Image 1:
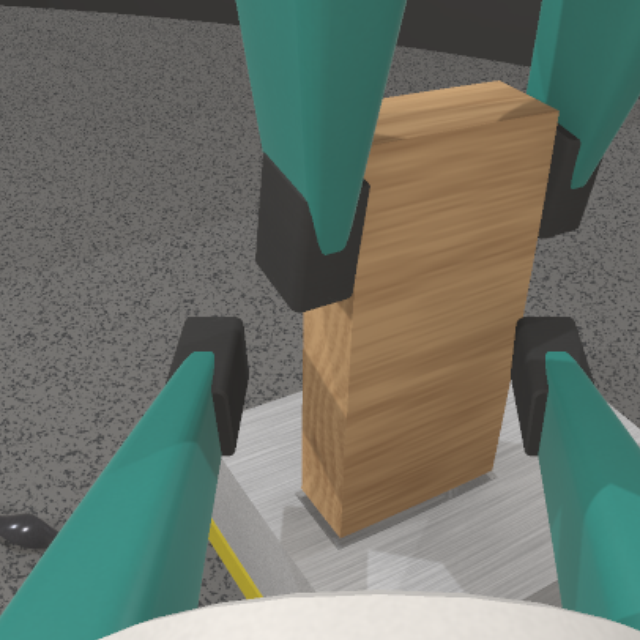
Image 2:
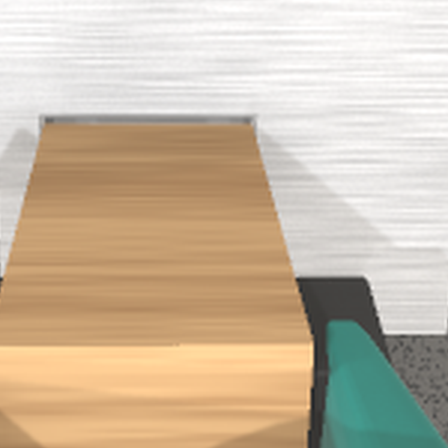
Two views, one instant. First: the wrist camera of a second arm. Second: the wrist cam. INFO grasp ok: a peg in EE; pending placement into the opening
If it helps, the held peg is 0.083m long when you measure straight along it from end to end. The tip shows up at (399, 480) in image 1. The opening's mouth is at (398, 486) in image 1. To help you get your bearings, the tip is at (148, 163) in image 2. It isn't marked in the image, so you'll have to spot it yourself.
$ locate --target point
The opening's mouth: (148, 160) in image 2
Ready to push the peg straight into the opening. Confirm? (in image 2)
Yes. It's lined up and straight, so slide it straight in.
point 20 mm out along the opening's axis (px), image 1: (406, 417)
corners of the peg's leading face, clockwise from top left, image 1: (301, 488), (449, 428), (492, 470), (340, 538)
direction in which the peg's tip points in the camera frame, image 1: [-0.06, 0.84, 0.54]
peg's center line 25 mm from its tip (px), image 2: (148, 214)
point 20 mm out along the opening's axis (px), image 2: (148, 199)
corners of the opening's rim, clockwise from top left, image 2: (44, 119), (252, 119), (249, 199), (47, 199)
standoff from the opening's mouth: 2 mm
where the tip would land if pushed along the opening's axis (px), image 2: (148, 160)
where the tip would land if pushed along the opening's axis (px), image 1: (398, 486)
